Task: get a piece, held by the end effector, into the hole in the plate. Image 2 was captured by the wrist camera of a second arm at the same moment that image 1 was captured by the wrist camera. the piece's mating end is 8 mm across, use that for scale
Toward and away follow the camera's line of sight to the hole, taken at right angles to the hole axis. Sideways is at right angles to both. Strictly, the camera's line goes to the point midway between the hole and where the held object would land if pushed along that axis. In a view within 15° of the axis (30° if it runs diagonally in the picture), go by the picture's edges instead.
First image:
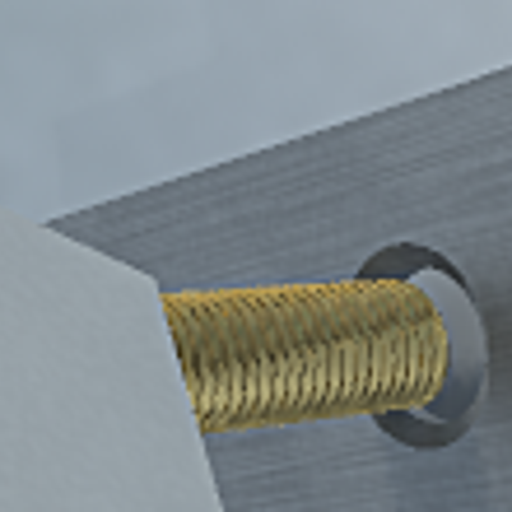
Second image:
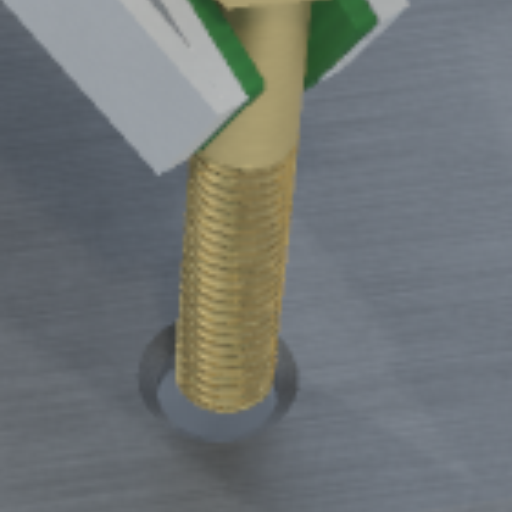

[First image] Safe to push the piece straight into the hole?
No. Swing the piece's rear end 2.2° up in the image, pivoting on its tip. Then slide it straight in.
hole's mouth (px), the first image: (414, 343)
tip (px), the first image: (405, 342)
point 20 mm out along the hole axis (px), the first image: (210, 349)
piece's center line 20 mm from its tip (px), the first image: (197, 361)
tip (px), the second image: (224, 375)
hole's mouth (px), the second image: (218, 377)
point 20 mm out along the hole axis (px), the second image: (226, 217)
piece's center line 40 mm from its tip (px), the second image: (254, 23)
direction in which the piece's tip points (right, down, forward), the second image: [-0.03, 0.59, 0.81]
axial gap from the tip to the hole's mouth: 0.3 mm
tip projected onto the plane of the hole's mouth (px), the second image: (224, 378)
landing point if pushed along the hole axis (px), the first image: (408, 342)

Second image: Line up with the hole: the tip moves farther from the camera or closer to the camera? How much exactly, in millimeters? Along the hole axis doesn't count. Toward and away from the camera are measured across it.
farther, 0.1 mm
